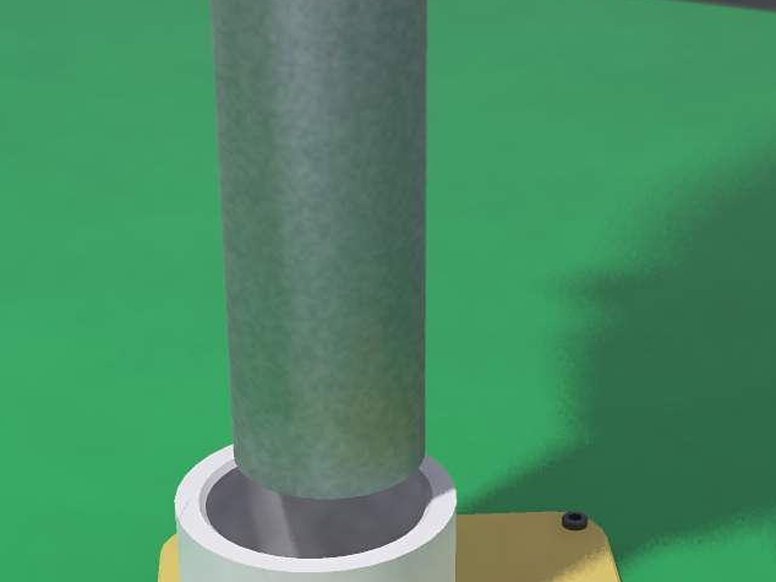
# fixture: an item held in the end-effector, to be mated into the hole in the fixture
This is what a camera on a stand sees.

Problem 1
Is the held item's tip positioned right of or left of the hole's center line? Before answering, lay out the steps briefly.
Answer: Tip at (329, 450), hole at (315, 495)
Gap along the axis ≈ 5.9 mm
Pushed straight in, it lands at (330, 481)
Its miss has a component of 14.7 px right
Scale that way ≈ 6.14 px/mm
Offset = 14.7 / 6.14 = 2.4 mm
So: right
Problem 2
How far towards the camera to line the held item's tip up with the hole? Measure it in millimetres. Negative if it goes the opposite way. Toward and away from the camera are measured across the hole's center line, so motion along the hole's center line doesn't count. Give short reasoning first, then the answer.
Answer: Tip at (329, 450), hole at (315, 495)
Gap along the axis ≈ 5.9 mm
Pushed straight in, it lands at (330, 481)
Its miss has a component of 13.4 px farther from the camera
Scale that way ≈ 3.1 px/mm
Offset = 13.4 / 3.1 = 4.3 mm
So: 4.3
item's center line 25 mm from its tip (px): (326, 310)
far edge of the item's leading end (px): (328, 405)
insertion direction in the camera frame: [0.01, 0.88, 0.48]
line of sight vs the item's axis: 61°
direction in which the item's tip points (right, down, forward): [0.01, 0.88, 0.48]
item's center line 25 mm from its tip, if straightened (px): (326, 310)
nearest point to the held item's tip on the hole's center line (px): (315, 463)
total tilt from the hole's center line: 0°
